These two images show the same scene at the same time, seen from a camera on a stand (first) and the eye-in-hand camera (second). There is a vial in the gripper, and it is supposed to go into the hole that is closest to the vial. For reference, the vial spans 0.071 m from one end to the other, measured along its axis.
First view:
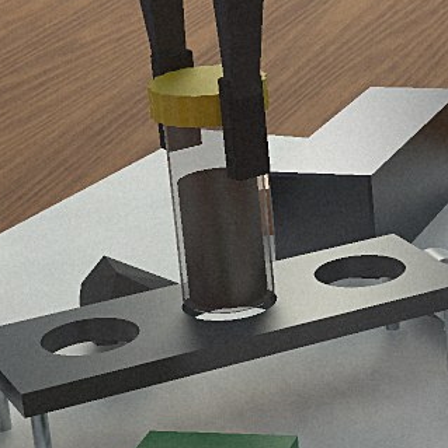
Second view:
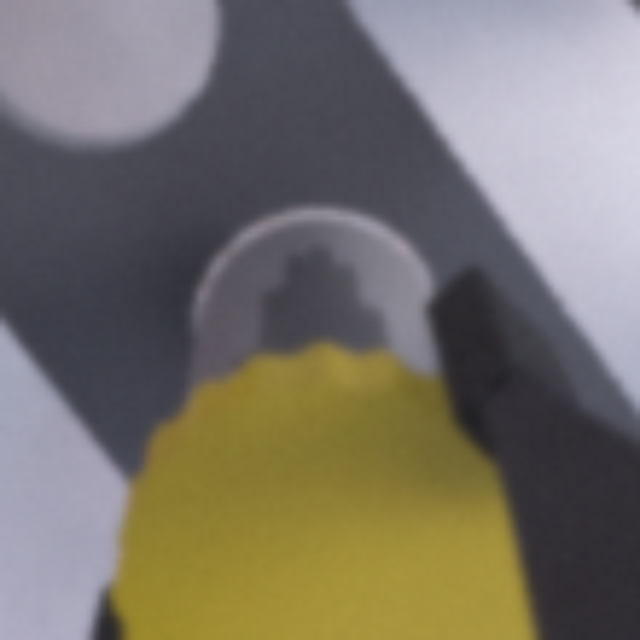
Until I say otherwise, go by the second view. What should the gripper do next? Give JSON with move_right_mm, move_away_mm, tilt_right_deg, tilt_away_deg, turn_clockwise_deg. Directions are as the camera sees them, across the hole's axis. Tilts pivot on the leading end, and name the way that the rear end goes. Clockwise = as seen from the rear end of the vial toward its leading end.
{"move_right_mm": 0.0, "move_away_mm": 0.0, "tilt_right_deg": 0, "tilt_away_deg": 0, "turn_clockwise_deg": 0}
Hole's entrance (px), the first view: [229, 302]
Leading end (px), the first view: [229, 298]
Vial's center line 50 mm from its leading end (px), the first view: [213, 145]
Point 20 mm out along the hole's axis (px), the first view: [223, 242]
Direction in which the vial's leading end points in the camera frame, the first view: [0.05, 0.95, 0.32]
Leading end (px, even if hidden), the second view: [318, 333]
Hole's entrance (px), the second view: [318, 329]
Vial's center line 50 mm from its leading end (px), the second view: [326, 493]
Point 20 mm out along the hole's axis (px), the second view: [320, 383]
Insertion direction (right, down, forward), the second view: [0.00, -0.21, 0.98]
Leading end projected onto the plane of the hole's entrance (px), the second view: [318, 330]
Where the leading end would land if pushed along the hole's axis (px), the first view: [229, 302]
